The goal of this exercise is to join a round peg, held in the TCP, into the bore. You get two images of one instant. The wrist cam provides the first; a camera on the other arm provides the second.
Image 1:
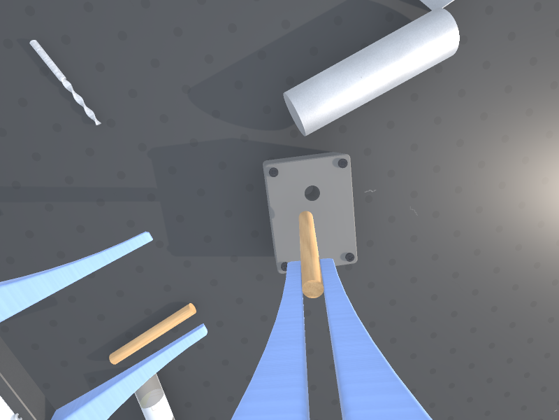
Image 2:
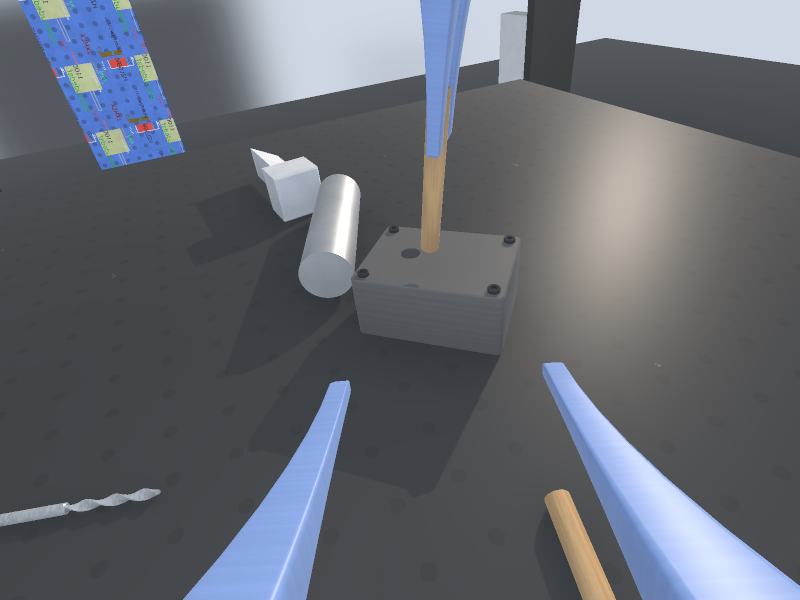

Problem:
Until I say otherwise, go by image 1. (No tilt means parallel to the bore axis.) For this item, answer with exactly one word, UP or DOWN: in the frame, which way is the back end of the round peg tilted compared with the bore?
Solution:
DOWN
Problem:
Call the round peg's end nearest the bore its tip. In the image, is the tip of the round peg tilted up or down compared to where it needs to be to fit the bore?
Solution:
up
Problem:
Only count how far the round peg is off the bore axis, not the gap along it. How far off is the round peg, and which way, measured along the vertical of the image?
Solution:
13.8 mm toward the bottom
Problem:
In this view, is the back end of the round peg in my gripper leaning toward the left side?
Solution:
Yes
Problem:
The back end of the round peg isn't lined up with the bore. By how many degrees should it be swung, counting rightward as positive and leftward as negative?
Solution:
+7°
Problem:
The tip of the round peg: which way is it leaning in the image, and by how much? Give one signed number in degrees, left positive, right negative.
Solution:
-7°
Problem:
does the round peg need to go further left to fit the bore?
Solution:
no
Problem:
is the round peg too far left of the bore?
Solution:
yes
